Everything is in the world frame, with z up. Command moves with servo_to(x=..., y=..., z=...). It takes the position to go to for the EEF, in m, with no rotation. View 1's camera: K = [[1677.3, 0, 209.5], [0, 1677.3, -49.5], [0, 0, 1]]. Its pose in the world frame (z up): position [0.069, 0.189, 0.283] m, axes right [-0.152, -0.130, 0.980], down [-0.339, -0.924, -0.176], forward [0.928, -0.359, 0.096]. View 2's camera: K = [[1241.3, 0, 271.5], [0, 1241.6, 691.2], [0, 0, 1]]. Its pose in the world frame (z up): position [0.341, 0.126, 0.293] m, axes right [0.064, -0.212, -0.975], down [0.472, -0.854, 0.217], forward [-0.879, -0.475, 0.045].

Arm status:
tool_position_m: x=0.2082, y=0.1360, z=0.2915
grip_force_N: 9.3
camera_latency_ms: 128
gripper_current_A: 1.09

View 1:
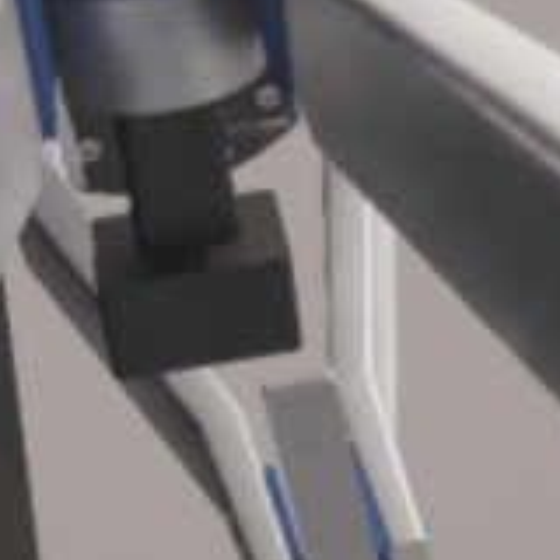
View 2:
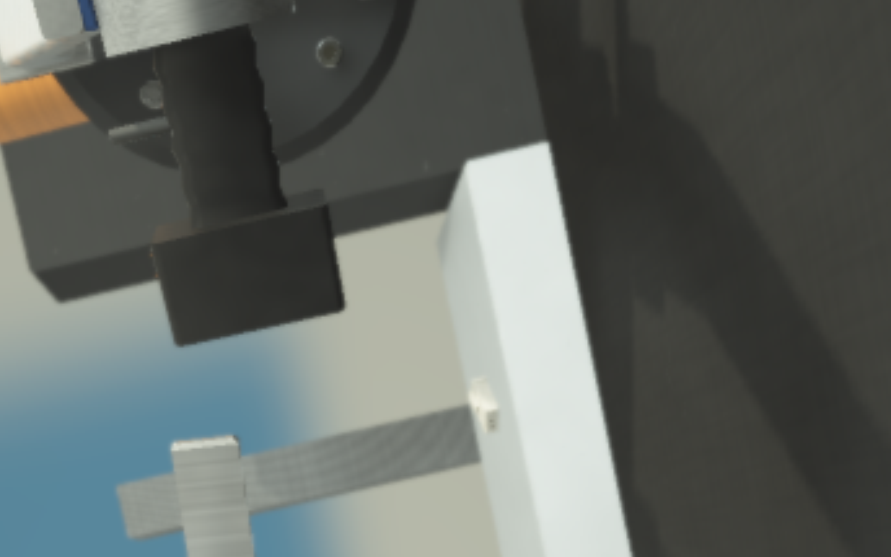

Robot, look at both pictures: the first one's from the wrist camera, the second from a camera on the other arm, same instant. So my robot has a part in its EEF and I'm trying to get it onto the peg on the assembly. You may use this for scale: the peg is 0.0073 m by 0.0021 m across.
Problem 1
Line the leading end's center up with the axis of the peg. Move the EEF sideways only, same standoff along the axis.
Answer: servo_to(x=0.2120, y=0.1367, z=0.2992)
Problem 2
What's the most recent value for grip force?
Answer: 9.3 N
